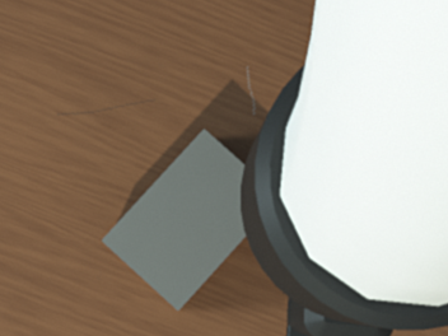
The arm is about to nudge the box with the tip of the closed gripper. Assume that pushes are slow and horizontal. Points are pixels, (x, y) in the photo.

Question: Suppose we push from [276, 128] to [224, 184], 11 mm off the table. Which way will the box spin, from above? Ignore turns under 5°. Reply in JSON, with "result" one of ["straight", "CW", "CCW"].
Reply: {"result": "straight"}
